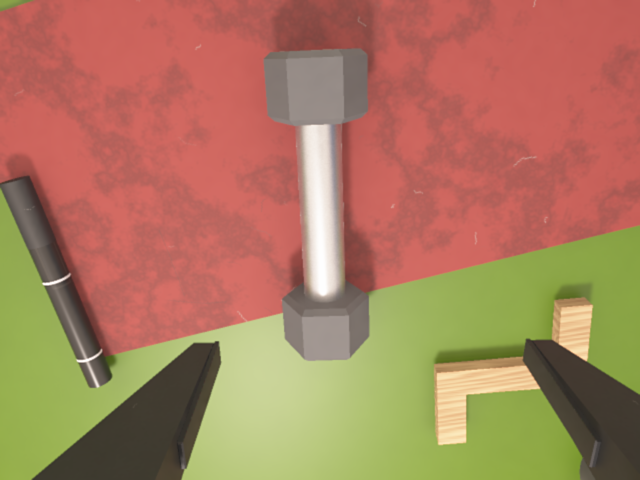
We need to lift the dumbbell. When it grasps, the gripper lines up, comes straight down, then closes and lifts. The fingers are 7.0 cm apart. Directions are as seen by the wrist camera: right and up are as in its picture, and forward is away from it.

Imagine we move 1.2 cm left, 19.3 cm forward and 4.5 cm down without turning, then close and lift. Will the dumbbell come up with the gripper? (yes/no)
no
